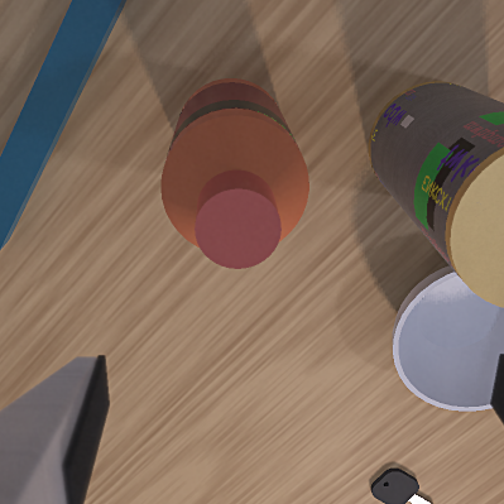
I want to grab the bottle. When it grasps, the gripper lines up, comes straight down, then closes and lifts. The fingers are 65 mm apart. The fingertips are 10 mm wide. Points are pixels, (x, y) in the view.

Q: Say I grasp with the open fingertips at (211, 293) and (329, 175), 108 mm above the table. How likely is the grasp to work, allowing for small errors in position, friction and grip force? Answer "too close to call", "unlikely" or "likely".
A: unlikely
